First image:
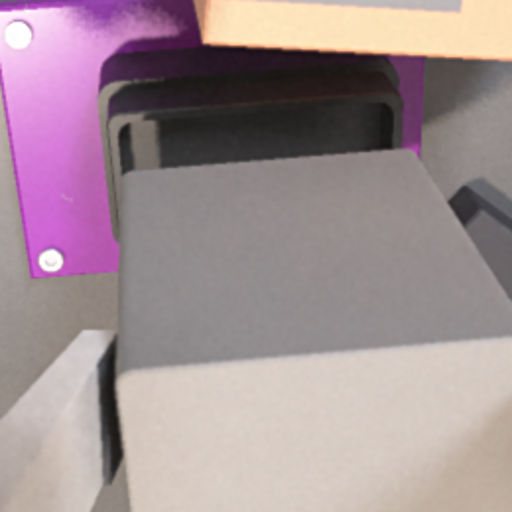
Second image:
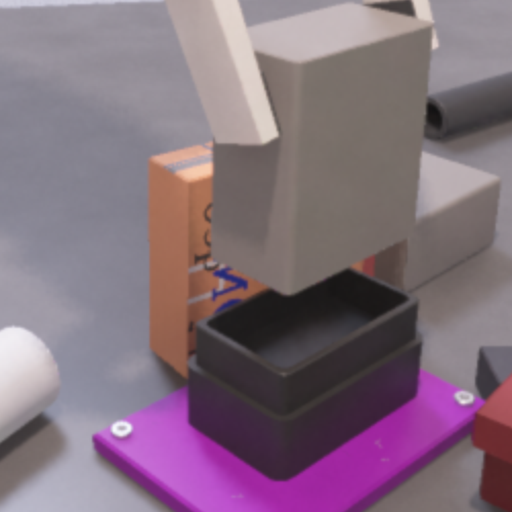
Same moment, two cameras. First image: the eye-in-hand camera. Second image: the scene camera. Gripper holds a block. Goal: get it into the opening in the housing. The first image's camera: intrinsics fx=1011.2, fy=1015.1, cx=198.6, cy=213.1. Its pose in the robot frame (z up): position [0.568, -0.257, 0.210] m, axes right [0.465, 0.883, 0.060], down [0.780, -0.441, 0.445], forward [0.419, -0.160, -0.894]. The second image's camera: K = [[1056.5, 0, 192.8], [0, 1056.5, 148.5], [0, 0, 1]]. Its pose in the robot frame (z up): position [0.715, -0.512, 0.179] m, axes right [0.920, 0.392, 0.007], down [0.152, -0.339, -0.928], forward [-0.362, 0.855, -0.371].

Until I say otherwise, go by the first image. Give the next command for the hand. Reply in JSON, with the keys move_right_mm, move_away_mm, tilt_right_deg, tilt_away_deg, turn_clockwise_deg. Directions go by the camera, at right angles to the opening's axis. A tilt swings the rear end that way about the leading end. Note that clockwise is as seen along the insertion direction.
{"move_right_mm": 0.1, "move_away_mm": -0.3, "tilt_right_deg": 0, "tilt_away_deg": 0, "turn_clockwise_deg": 0}
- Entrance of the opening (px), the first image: (258, 183)
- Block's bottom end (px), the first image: (271, 232)
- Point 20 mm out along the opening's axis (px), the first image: (271, 232)
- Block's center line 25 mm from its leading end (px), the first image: (291, 308)
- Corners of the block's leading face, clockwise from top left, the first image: (118, 171), (417, 146), (411, 289), (133, 313)
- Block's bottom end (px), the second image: (314, 245)
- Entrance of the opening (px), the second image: (310, 310)
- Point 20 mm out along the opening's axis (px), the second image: (313, 242)
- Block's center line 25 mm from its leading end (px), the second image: (319, 155)
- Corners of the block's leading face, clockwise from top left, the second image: (207, 256), (336, 201), (417, 234), (288, 297)
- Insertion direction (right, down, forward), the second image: [-0.01, 0.93, 0.37]
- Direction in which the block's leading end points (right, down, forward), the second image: [-0.01, 0.93, 0.37]
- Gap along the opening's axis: 19 mm
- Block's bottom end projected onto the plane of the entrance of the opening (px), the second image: (311, 311)
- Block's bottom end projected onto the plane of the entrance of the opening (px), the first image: (258, 185)
